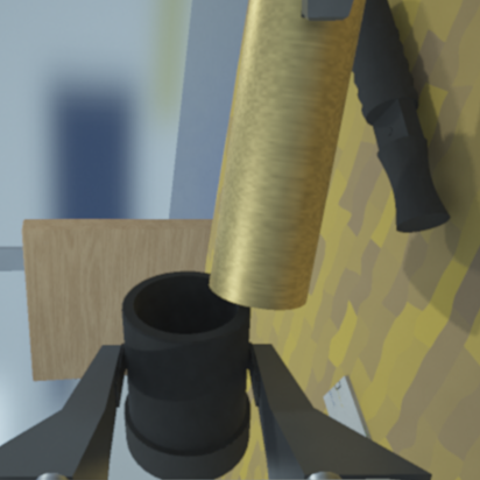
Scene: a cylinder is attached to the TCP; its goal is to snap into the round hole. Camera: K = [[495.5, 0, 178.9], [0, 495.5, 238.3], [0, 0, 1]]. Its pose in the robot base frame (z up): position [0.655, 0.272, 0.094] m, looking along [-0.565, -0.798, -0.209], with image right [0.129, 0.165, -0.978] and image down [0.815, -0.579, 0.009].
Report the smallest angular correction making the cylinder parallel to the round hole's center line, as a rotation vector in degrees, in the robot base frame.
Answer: [8, 6, -10]

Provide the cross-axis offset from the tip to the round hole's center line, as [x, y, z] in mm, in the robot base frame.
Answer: [-2.1, -3.0, 16.3]

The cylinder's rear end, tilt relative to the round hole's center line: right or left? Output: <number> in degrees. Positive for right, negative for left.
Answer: 7

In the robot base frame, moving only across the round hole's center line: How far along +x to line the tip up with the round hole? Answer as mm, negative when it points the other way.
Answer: -2

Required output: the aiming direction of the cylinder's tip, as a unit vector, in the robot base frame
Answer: [0.63, -0.77, 0.07]

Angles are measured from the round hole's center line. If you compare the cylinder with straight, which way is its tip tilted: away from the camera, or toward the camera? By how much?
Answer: Toward the camera, 12 degrees

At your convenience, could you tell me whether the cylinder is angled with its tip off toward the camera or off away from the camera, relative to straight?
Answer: Toward
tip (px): [257, 290]
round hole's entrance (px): [186, 302]
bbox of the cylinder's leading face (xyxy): [209, 274, 306, 310]
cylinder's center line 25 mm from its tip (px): [275, 185]
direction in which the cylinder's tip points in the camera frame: [-0.12, 0.96, 0.24]
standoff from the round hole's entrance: 3 mm
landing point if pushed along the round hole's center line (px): [256, 301]
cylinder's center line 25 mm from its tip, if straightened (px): [263, 190]
